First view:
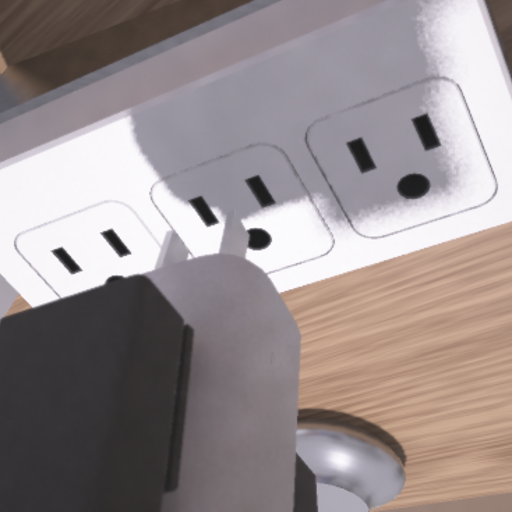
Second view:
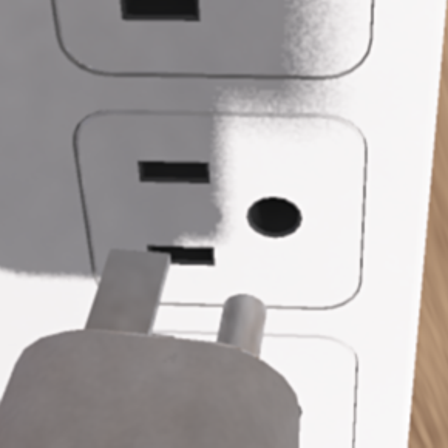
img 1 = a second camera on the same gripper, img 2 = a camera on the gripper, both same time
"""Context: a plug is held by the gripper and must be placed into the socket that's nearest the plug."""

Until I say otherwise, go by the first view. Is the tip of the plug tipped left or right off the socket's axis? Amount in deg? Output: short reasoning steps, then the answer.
Tip at x=220, y=251
30 mm back along its center line: x=190, y=389
If it were straight, that would be at x=200, y=396
The difference has a component of 10.3 px left
At about 6.74 px/mm, that's 10.3 / 6.74 = 1.5 mm
Its back end leans asin(1.5 / 30) = 3° that way, so its tip points right
Final answer: right, 3°

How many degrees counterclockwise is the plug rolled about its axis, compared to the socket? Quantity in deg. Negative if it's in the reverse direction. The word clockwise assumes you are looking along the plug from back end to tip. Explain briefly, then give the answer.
Across its tip, its midline runs from x=187, y=261 to x=254, y=241
Matched to the socket, that would run from x=187, y=262 to x=253, y=241
So it's rolled about 1° clockwise
Final answer: -1

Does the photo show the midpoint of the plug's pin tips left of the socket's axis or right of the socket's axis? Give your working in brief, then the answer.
Tip at x=220, y=251, socket at x=243, y=219
Gap along the axis ≈ 10.3 mm
Pushed straight in, it lands at x=225, y=215
Its miss has a component of 18.7 px left
Scale that way ≈ 4.93 px/mm
Offset = 18.7 / 4.93 = 3.8 mm
Final answer: left

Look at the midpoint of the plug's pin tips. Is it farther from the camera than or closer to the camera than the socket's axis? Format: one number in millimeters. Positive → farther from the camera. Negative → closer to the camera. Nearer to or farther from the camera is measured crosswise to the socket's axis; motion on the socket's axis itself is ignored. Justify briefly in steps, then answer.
The first view: tip at x=220, y=251, socket at x=243, y=219
The second view: tip at x=191, y=300, socket at x=222, y=216
Let g be the gap along the axis, d the offset away from the first view's camera, and s the offset to the right in the first view
s ≈ -3.8 mm
In the first view it looks 6.4 mm out along the axis: 0.67 g + 0.74 d + 0.02 s = 6.4
In the second view it looks -2.2 mm across the axis (right is positive): 0.91 d + 0.42 s = -2.2
Solving: g = 10.4 mm, d = -0.7 mm
Final answer: -0.7

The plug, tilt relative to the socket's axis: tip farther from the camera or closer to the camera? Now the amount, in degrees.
farther, 3°

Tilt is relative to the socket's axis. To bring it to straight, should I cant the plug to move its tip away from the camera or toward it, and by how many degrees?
Tip toward the camera, 3°
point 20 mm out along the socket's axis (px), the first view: x=235, y=296
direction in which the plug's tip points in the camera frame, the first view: [0.09, -0.47, 0.88]
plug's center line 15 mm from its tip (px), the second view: x=164, y=416
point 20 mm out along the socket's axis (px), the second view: x=205, y=353
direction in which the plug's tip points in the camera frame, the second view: [0.13, -0.59, 0.80]
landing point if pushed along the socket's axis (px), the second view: x=201, y=234

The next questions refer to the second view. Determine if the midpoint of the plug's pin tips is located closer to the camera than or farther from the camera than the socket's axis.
farther
